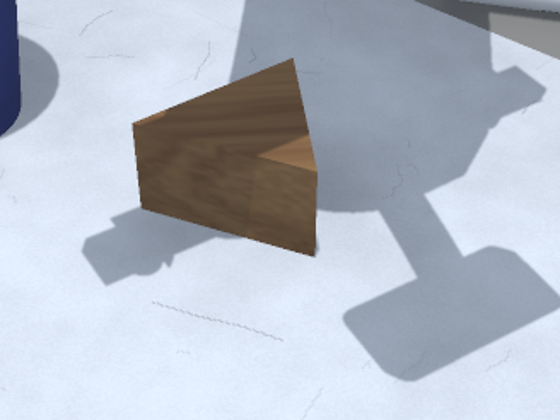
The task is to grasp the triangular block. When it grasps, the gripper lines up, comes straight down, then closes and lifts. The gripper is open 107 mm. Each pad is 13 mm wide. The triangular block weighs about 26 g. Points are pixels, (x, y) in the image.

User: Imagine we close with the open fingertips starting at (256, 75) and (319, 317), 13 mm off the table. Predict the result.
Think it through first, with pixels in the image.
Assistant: Way in: clear.
The fingers overlap it by 20 mm from their tips.
Width at the pads: 50 mm
Once gripped, the pads press on it about 10° from head-on.
Weight: about 26 g
Center of mass: (248, 159), 11 mm horizontally from the middle of where it's gripped
The pads can hold that.
Answer: It's held firmly, and lifts cleanly.
